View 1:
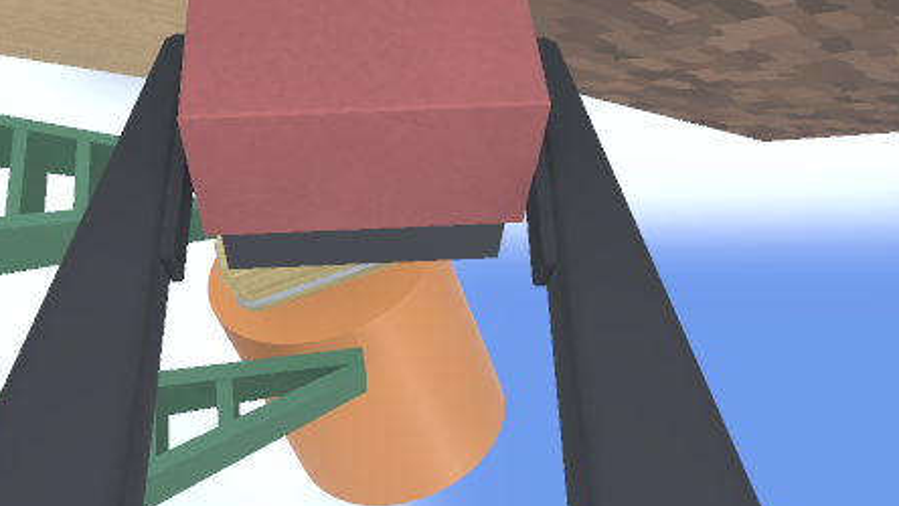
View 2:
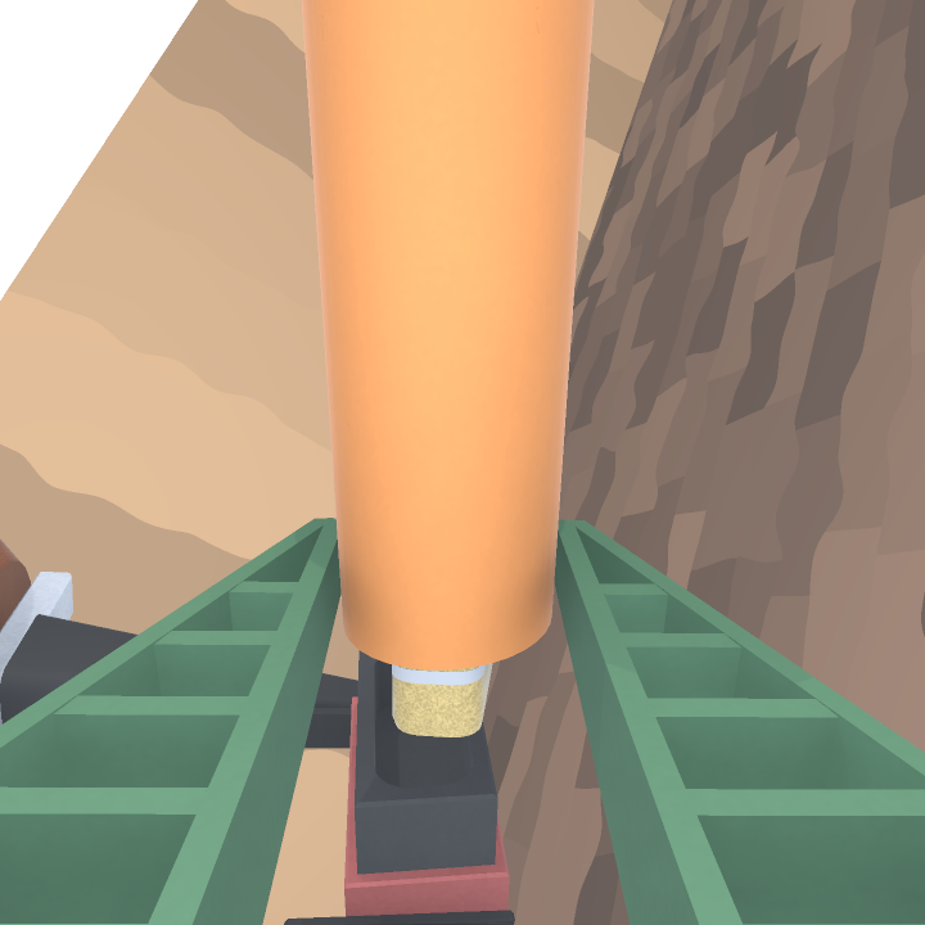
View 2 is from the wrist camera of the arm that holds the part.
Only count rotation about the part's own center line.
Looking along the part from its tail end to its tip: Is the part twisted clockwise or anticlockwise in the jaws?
Clockwise
